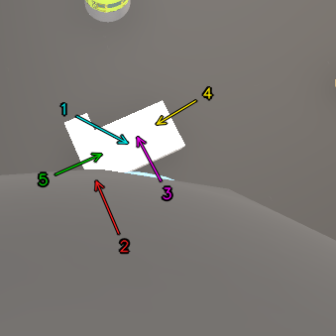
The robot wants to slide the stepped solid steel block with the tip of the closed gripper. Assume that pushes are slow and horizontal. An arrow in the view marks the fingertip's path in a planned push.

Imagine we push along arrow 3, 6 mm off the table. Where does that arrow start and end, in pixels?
From (160, 181) to (137, 137)

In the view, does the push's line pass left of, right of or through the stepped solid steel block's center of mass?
Right of it

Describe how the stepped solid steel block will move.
It slides, and turns counterclockwise by about 40° (seen from above).
